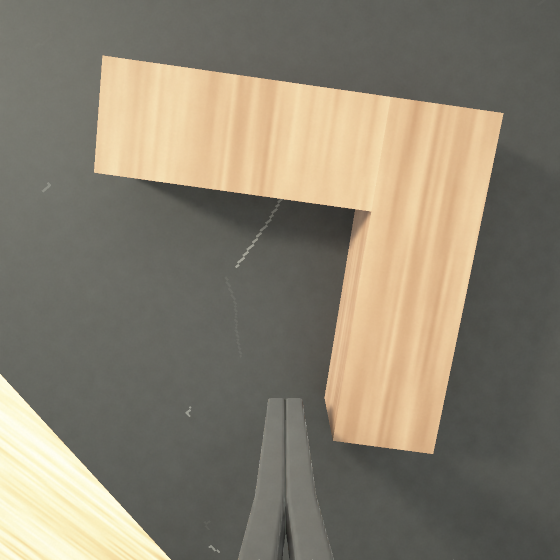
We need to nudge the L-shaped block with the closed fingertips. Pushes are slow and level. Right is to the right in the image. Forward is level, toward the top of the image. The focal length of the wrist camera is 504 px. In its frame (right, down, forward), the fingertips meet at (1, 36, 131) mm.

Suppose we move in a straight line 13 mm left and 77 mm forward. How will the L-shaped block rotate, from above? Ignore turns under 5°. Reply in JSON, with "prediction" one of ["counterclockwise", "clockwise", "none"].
{"prediction": "clockwise"}

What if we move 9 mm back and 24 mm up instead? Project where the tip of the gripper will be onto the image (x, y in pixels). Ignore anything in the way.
(285, 508)
